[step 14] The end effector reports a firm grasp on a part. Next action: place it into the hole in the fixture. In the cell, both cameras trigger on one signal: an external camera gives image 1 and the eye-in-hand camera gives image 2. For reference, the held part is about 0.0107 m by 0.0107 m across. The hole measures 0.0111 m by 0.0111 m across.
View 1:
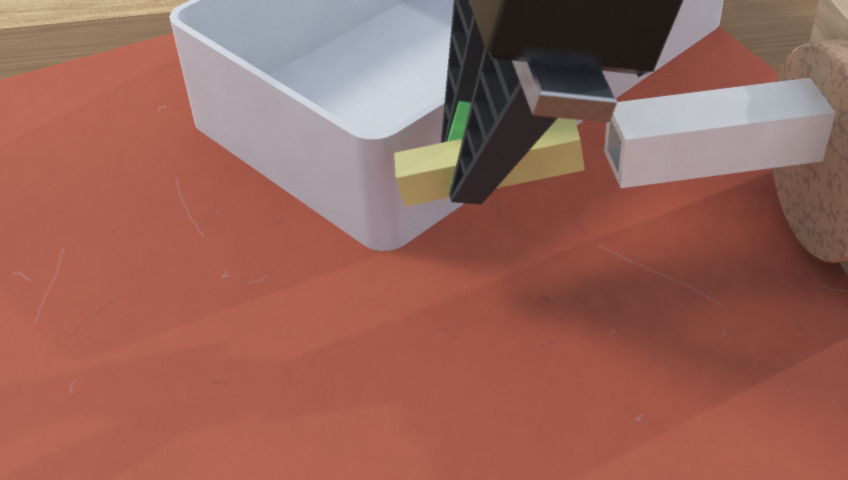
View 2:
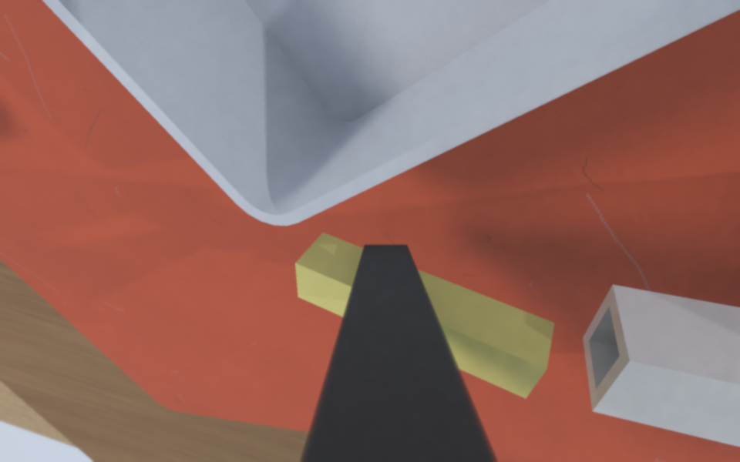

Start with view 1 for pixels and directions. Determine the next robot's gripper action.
Tilt the part's tail end 4° toward the top of the picture and 10° to the near side, pivoting on its tip. Shift the part 2 mm toward the bottom of the picture and 4 mm to the far side. Then push it straight in.
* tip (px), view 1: [579, 142]
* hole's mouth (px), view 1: [614, 145]
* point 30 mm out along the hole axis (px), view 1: [507, 159]
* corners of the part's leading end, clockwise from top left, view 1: [573, 115], [580, 139], [584, 170], [578, 145]
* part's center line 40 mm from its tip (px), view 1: [434, 172]
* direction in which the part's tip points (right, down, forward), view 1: [0.98, -0.19, -0.10]
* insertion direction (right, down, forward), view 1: [0.99, -0.13, 0.08]
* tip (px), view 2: [540, 360]
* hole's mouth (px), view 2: [602, 347]
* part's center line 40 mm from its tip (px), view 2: [350, 281]
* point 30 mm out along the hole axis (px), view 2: [441, 313]
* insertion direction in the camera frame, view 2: [0.96, 0.17, -0.20]
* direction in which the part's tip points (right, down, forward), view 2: [0.90, 0.34, -0.26]
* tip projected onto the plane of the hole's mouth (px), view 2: [601, 374]
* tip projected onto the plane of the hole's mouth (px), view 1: [617, 137]

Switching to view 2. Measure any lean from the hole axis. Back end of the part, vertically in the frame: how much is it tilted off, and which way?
11°, up

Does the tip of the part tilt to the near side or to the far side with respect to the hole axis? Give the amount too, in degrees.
near side, 2°

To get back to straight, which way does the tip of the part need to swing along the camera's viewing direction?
Away from the camera
